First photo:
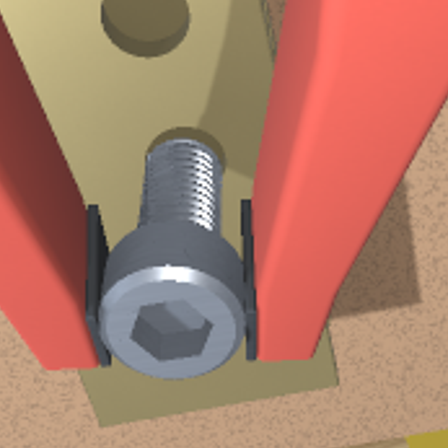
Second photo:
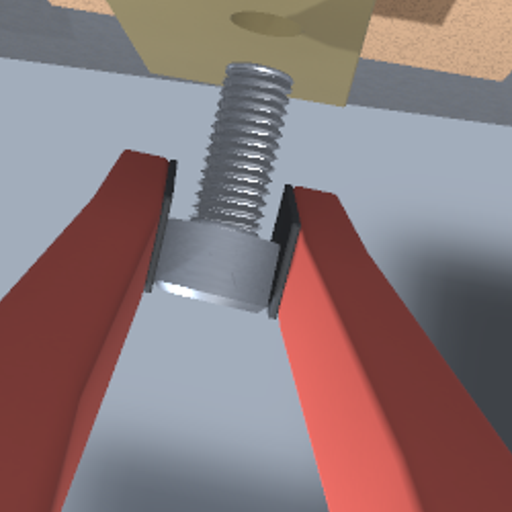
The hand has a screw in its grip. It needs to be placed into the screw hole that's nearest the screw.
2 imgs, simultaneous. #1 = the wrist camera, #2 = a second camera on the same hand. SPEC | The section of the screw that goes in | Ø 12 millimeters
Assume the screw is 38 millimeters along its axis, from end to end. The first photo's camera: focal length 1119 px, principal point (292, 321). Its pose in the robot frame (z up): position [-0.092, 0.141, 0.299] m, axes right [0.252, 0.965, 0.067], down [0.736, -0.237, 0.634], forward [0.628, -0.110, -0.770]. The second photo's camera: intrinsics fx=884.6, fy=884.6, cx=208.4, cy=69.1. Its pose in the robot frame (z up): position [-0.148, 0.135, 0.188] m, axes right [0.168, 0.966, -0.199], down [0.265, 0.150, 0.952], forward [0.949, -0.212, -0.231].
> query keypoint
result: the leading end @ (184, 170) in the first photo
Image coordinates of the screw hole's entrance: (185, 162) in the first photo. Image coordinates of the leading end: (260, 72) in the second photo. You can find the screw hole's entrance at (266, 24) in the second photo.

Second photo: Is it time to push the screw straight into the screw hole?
Not yet. Move the screw 0.5 mm left and 4.6 mm away from the camera. Then slide it straight in.
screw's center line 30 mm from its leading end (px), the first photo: (174, 292)
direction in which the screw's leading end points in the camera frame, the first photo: [-0.03, -0.64, 0.77]
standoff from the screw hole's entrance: 9.9 mm
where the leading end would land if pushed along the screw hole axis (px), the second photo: (271, 17)
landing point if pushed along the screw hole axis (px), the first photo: (184, 137)
